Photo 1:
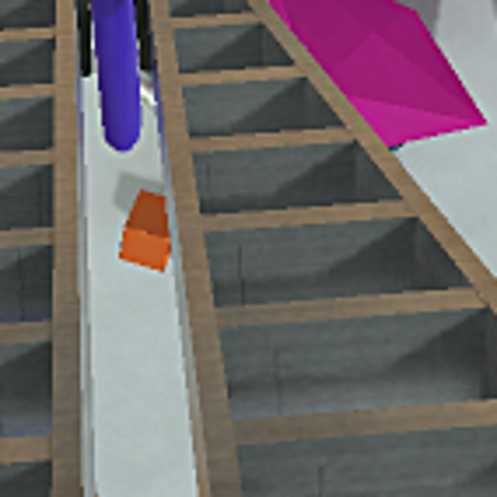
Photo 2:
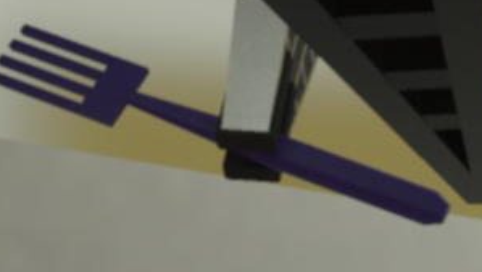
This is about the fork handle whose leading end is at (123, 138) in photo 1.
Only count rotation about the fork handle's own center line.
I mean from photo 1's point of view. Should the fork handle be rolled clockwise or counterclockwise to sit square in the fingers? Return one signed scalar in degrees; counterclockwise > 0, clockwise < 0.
8

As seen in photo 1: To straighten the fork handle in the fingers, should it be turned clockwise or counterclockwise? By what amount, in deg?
Counterclockwise, 8 degrees

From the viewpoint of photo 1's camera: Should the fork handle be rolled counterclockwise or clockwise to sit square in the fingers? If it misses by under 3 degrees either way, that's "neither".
Counterclockwise
